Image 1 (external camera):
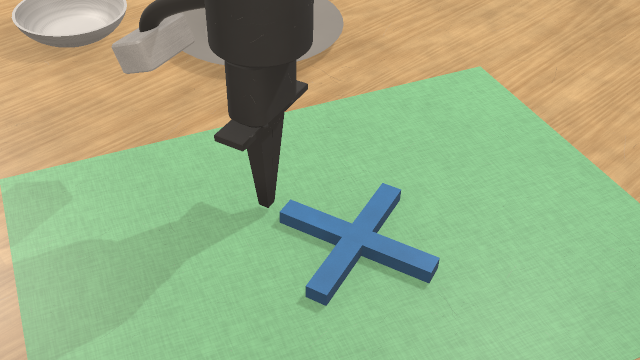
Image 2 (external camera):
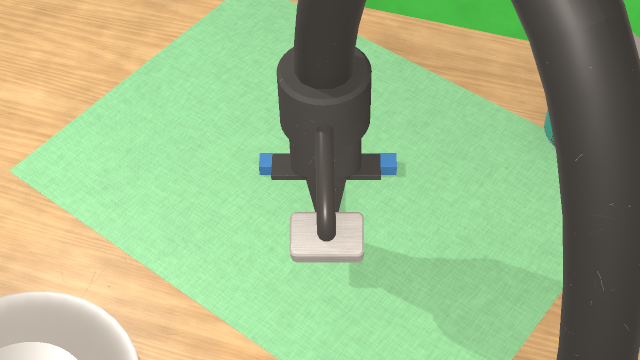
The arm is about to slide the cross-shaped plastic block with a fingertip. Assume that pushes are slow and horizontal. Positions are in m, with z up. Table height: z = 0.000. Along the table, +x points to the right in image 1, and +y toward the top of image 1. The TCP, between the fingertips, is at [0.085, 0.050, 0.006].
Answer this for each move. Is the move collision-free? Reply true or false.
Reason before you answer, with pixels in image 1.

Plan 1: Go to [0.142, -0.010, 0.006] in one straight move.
Path of the gripper's tip: [266, 204] to [339, 261]
Height above the table: 0.006 m to 0.006 m
After 0.013 m, a finger hits the cross-shaped plastic block at [282, 209].
Answer: false
